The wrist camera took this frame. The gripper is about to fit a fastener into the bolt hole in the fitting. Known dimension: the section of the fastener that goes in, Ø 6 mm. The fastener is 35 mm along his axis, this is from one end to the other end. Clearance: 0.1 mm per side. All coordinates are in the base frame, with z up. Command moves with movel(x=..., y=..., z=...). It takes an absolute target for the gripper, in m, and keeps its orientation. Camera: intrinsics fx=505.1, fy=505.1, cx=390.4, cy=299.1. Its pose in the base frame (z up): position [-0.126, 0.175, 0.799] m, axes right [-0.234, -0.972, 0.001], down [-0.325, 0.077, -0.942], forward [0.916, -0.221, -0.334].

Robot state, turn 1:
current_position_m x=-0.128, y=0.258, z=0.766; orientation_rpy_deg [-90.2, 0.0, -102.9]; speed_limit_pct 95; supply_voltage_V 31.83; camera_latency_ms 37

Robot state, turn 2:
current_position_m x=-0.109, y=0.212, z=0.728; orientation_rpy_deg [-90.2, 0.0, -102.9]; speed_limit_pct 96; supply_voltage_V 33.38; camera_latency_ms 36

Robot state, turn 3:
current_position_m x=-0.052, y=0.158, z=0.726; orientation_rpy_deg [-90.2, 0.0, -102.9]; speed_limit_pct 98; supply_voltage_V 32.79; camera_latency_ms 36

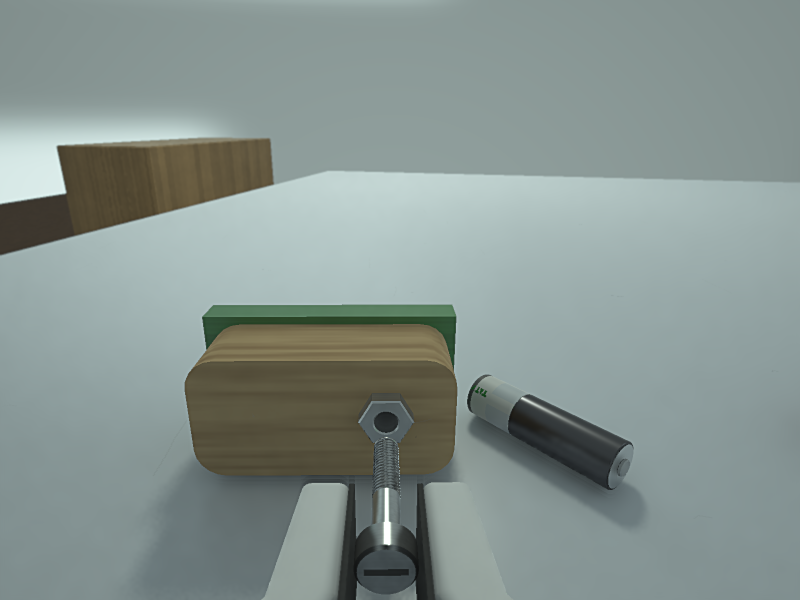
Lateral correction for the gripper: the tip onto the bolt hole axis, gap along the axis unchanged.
movel(x=-0.052, y=0.158, z=0.726)
